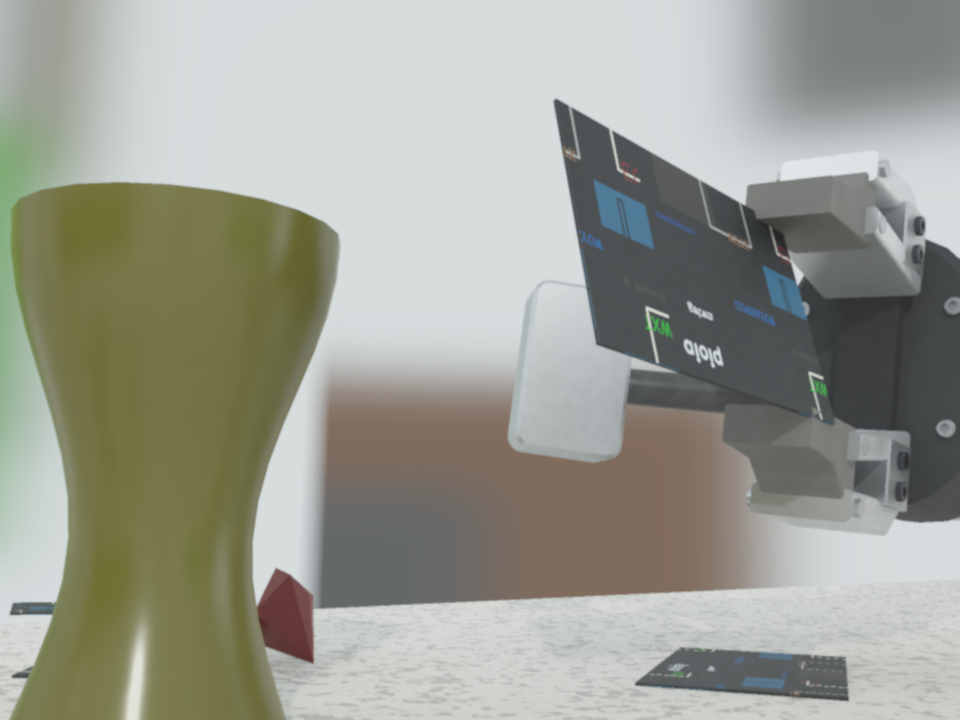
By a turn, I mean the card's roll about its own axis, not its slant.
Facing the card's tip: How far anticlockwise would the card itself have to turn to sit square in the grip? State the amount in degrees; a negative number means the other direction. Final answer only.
-21
